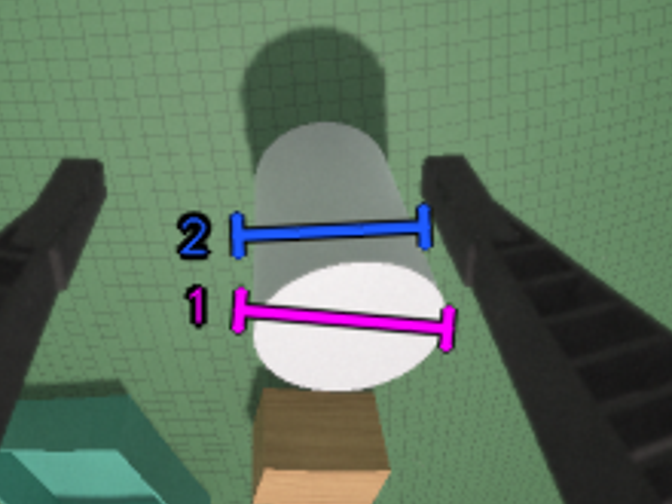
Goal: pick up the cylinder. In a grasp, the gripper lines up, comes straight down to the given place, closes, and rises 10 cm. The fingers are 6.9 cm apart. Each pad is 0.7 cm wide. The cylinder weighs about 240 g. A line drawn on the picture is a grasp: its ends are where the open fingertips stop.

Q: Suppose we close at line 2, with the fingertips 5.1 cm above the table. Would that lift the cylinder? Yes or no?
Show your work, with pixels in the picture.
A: Open fingertips: [237, 235] and [424, 226]
Way in: clear.
The fingers overlap it by 4.7 cm from their tips.
Width at the pads: 5.8 cm
Once gripped, the pads press on it about 5° from head-on.
Weight: about 240 g
Center of mass: [334, 244], 0.7 cm horizontally from the middle of where it's gripped
The pads can hold that.
Answer: Yes
